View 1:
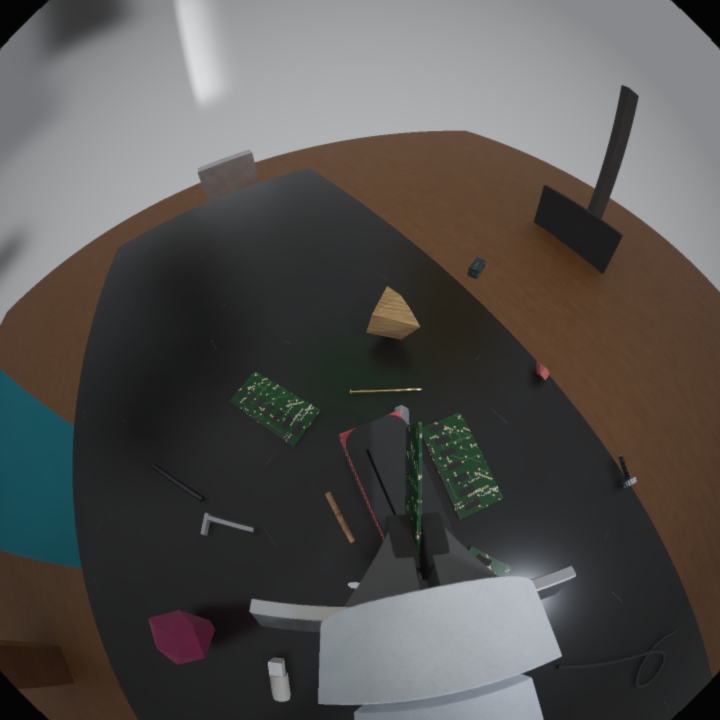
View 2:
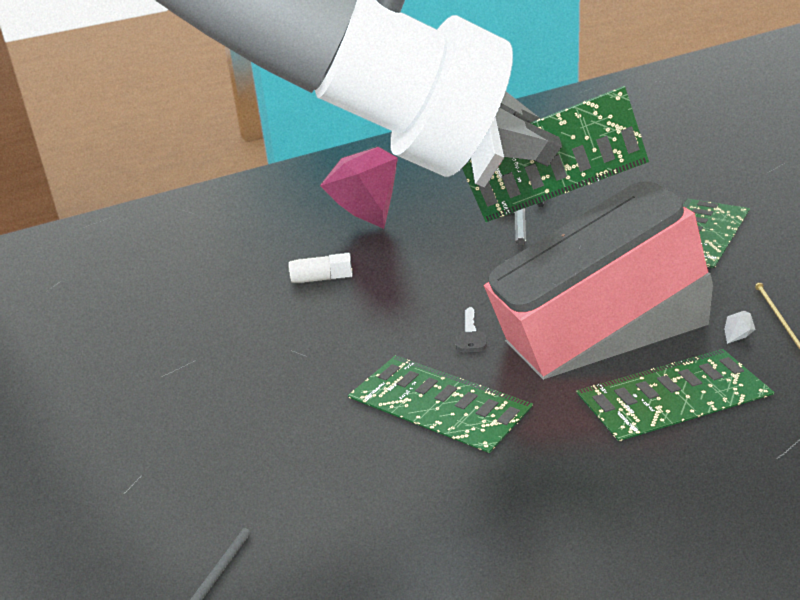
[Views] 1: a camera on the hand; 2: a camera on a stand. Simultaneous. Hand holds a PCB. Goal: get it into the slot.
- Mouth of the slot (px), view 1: [395, 515]
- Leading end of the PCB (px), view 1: [406, 512]
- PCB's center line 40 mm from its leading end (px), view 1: [415, 532]
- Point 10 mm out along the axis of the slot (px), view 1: [397, 518]
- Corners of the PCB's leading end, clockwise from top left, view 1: [405, 432], [408, 432], [404, 583], [402, 583]
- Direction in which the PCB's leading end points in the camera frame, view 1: [0.04, 0.28, 0.96]
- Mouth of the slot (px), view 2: [566, 238]
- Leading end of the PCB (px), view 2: [565, 192]
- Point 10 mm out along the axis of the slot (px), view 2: [562, 225]
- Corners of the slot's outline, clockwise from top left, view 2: [500, 277], [630, 197], [632, 199], [501, 279]
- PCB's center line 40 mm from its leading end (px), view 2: [542, 132]
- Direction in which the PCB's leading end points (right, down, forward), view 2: [0.40, 0.77, 0.49]
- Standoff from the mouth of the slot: 31.5 mm
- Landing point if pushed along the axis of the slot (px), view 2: [579, 234]
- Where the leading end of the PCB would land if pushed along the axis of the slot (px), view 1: [396, 504]
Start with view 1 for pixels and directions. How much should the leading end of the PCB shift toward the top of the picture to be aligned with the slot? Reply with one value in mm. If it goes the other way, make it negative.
-7.6
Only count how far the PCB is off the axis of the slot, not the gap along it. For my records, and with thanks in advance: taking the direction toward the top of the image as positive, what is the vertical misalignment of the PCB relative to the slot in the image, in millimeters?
+7.6 mm
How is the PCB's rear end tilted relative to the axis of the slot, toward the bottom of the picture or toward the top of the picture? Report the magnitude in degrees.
Down, 2 deg
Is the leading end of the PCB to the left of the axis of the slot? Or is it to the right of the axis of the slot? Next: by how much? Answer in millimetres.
Right, 0.8 mm
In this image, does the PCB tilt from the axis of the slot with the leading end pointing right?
Yes
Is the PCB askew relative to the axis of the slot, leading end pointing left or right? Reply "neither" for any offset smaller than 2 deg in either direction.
Right
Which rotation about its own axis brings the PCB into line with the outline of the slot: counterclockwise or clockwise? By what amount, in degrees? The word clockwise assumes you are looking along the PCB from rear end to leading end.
Counterclockwise, 23 deg
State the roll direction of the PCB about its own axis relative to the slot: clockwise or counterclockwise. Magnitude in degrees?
Clockwise, 23 deg
